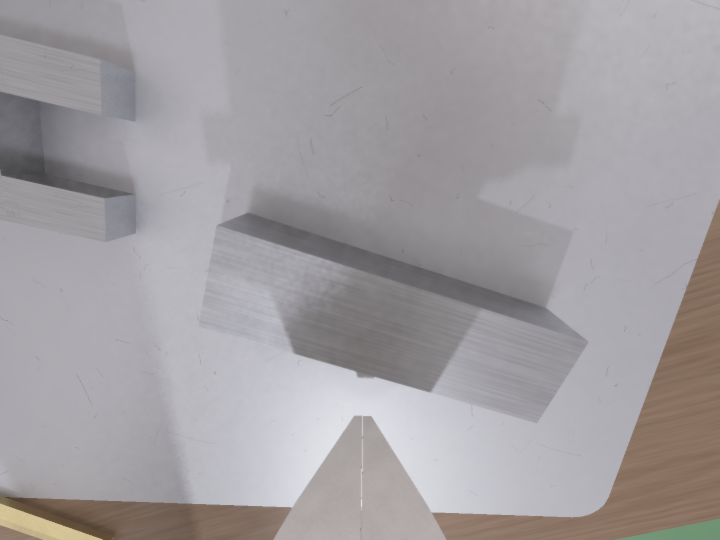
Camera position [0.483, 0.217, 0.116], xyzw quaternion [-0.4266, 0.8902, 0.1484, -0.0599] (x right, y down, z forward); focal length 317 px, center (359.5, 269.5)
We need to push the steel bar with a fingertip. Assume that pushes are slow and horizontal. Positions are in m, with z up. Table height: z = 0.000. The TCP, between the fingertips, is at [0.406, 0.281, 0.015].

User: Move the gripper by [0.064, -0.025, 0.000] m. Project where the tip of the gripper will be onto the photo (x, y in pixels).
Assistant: [302, 272]

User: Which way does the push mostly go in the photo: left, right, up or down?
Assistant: up

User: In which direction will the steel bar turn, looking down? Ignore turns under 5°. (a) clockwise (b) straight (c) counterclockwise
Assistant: a

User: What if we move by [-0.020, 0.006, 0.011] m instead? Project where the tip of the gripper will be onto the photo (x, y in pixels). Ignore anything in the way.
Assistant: [383, 486]
